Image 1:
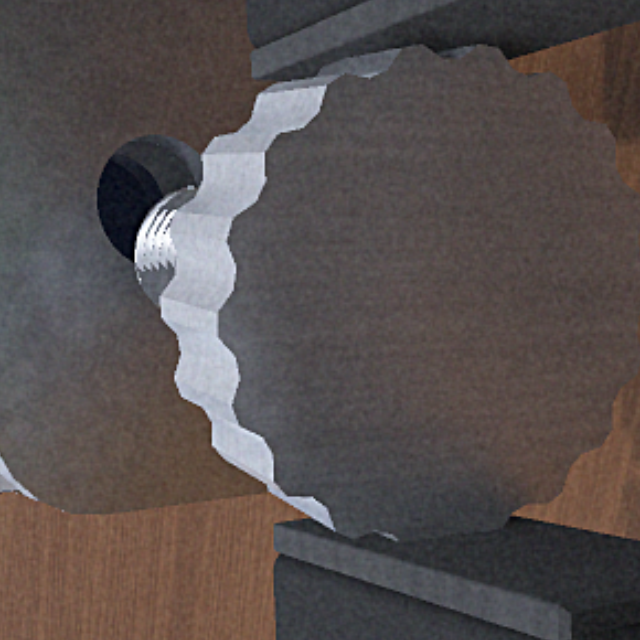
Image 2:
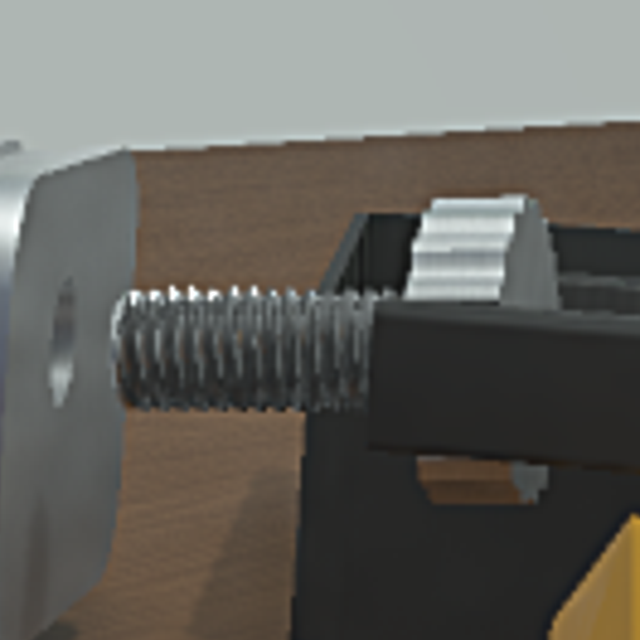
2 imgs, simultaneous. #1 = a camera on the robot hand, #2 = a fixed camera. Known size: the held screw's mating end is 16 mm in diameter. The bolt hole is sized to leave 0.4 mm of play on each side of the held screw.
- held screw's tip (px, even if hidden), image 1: [195, 254]
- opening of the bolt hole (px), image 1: [159, 202]
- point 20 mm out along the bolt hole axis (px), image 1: [237, 183]
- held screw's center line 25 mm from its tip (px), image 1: [290, 272]
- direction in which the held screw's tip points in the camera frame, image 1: [-0.38, -0.12, 0.92]
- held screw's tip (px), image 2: [126, 350]
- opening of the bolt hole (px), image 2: [63, 340]
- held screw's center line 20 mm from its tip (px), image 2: [276, 351]
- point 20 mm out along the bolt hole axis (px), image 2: [215, 353]
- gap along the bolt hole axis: 9.5 mm
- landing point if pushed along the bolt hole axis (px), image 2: [53, 344]
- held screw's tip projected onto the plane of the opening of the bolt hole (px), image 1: [161, 258]
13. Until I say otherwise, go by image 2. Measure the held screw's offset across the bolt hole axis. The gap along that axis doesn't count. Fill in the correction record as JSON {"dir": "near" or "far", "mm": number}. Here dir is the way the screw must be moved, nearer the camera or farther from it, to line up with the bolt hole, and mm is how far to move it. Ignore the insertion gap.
{"dir": "far", "mm": 7.0}
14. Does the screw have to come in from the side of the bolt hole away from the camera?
No
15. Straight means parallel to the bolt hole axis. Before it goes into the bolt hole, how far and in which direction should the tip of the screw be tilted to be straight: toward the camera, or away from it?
7.9° toward the camera
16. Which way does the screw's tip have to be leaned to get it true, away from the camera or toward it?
Toward
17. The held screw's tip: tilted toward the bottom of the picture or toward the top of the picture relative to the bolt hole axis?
down
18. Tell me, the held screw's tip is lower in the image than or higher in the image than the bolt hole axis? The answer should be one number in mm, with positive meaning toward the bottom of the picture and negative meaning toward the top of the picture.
0.7
